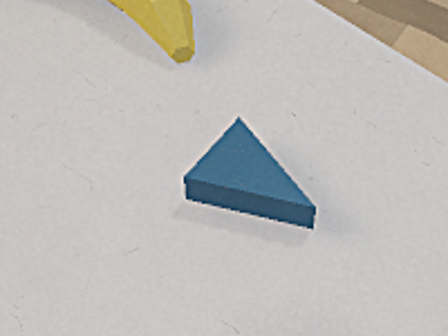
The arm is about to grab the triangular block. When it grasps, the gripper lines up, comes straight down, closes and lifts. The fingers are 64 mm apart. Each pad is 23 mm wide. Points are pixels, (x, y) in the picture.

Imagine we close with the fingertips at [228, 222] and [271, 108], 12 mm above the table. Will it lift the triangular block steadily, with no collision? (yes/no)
yes
